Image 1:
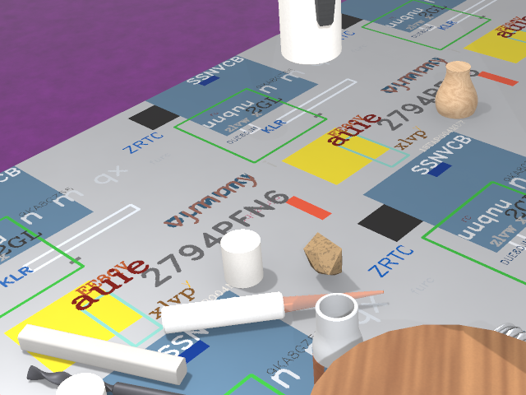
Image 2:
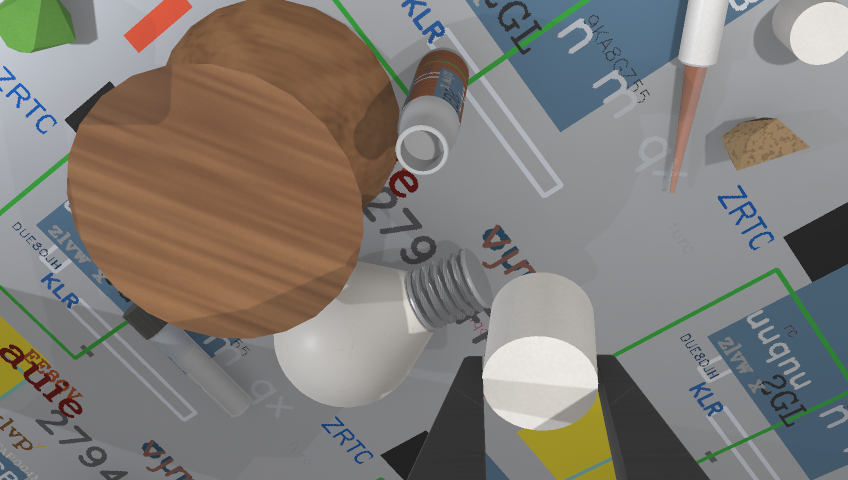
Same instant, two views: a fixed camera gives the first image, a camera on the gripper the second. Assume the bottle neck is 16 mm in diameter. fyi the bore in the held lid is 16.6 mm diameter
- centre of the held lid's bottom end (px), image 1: (311, 50)
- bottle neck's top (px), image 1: (336, 306)
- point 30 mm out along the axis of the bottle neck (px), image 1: (334, 241)
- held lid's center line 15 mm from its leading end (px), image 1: (310, 10)
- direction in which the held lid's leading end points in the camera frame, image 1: [0.06, 0.80, 0.59]
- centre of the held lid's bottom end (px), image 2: (541, 316)
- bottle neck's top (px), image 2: (422, 150)
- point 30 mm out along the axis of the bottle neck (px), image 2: (410, 191)
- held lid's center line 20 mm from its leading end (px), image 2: (539, 373)
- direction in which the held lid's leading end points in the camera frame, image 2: [0.14, -0.45, 0.88]
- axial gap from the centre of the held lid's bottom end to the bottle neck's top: 88 mm
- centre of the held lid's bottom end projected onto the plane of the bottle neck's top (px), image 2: (535, 157)
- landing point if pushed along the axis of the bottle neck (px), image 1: (320, 252)

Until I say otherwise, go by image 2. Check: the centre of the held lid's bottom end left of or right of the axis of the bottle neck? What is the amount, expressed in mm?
right, 34 mm

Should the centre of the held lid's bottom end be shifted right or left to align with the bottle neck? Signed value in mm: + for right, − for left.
-34

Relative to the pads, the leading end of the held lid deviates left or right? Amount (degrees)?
right, 6°

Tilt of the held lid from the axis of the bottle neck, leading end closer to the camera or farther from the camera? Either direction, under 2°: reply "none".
none

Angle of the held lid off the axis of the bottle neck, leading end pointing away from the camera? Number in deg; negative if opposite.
0

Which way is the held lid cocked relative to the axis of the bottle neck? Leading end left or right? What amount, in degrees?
right, 2°

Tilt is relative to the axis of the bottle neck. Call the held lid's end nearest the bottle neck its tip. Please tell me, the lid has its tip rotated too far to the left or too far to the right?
Too far to the right.

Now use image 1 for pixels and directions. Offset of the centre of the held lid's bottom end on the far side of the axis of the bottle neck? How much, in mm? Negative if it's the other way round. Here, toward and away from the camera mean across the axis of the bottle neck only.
33
